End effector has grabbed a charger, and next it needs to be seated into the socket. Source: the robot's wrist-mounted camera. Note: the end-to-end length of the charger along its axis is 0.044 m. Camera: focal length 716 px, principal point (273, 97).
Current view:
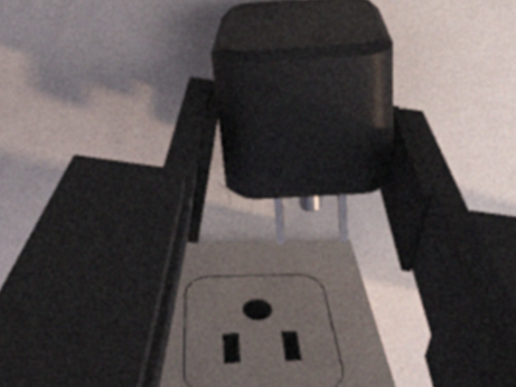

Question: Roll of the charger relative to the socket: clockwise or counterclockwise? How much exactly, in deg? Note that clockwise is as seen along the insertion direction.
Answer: 7° clockwise
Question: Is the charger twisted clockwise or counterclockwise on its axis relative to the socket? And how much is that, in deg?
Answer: 7° clockwise
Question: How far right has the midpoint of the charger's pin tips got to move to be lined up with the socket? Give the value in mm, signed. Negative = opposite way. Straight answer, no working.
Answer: -9.2
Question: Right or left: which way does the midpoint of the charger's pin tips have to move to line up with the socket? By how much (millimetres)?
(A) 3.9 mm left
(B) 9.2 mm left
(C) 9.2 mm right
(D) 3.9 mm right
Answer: B
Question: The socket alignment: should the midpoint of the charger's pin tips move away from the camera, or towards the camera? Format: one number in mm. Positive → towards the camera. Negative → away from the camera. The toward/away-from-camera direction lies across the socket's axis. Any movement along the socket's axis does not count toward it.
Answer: +7.4
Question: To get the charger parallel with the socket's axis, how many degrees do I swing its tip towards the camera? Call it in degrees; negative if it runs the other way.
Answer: -3
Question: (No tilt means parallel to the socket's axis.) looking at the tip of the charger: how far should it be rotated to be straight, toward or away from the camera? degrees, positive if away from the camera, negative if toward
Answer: +3°
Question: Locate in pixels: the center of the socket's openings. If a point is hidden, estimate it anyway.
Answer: (259, 328)
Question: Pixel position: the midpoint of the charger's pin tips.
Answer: (311, 221)
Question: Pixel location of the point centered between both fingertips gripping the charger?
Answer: (301, 126)
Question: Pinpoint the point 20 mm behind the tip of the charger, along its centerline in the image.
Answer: (306, 136)
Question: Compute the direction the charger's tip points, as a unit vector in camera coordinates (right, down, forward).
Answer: [0.07, 0.92, 0.39]
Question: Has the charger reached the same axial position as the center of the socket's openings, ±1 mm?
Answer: No
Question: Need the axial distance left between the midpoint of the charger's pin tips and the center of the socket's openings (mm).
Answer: 24.2
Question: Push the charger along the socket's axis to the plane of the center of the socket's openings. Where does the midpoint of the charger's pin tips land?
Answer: (302, 308)
